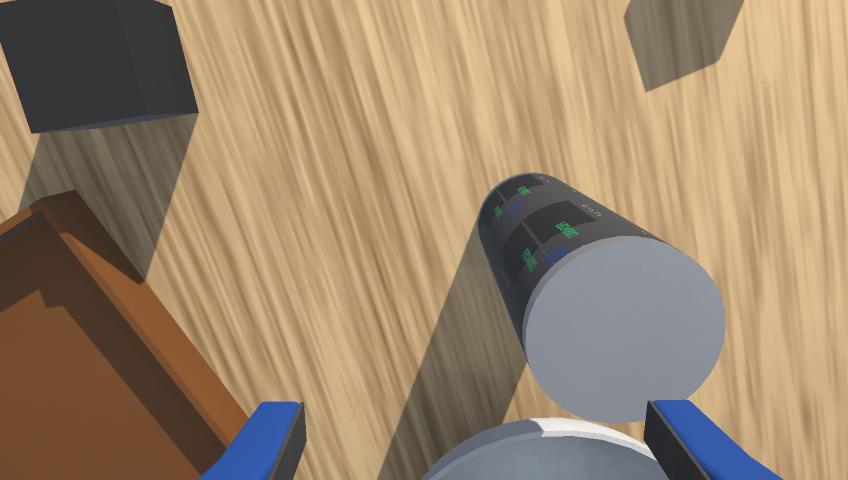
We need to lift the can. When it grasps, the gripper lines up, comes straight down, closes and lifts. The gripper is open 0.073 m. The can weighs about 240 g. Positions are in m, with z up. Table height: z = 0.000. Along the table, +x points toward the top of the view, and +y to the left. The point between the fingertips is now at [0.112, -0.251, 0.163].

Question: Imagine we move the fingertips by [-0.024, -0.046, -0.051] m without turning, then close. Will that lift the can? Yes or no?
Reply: No
